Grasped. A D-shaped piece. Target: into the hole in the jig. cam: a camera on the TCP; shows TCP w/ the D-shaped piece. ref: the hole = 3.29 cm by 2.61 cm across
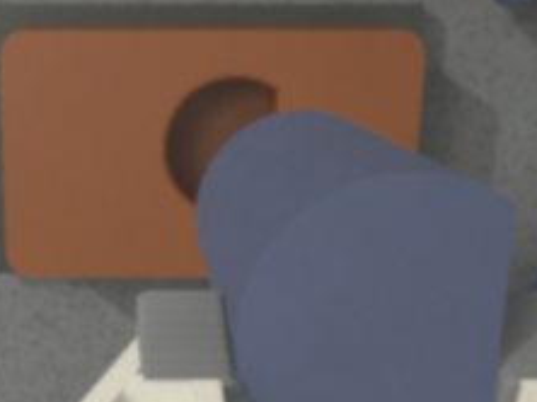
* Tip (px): [299, 215]
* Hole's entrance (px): [235, 149]
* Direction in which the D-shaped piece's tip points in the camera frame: [0.01, -0.28, 0.96]
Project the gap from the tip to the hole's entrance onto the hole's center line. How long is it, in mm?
Unclear when looking along the axis: probably 68 to 94 mm. A side view would help.
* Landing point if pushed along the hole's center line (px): [236, 134]
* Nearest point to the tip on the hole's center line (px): [296, 238]
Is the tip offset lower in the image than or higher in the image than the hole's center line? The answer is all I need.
Higher
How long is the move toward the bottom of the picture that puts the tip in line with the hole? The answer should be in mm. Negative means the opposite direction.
3.5
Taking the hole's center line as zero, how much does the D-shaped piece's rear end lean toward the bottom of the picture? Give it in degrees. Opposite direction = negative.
-1
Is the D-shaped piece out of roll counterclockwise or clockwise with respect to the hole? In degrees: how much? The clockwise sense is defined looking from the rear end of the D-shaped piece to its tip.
0°
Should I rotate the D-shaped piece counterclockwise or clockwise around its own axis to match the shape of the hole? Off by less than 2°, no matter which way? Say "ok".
ok
